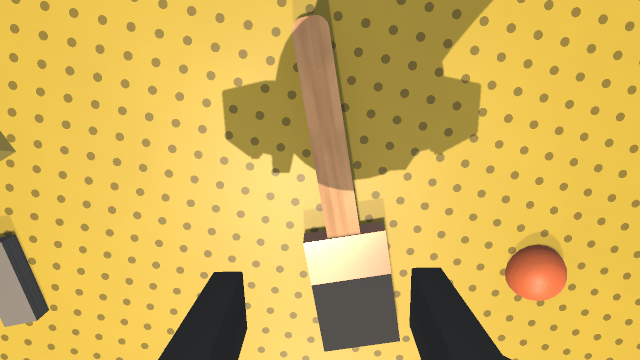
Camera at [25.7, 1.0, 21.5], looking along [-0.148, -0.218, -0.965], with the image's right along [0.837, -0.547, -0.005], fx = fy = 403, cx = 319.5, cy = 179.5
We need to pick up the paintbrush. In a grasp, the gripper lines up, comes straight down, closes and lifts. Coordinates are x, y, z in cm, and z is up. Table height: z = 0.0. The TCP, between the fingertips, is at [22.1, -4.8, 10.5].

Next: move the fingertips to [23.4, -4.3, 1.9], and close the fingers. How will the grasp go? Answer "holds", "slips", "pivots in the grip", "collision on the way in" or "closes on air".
closes on air

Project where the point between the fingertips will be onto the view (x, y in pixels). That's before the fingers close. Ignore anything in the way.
[341, 186]
